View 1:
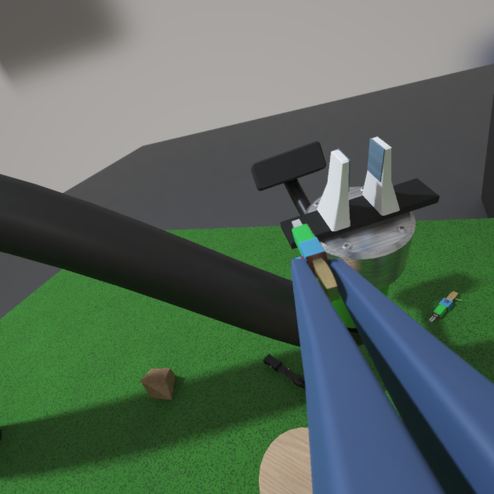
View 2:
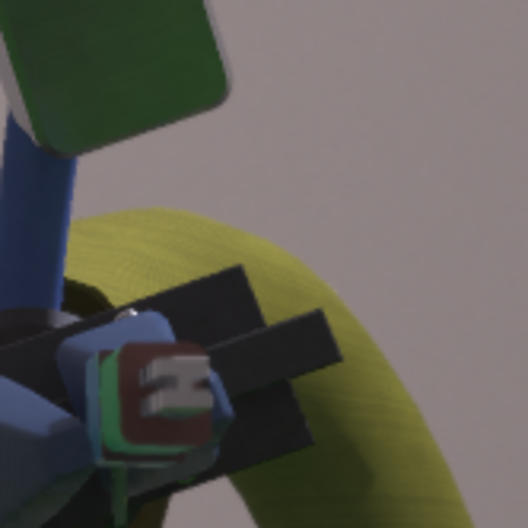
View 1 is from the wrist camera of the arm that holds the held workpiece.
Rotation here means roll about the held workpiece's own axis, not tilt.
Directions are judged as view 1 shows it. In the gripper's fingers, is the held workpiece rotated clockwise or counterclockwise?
Counterclockwise
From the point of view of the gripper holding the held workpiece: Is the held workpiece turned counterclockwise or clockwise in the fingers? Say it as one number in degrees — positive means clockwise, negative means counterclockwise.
-19
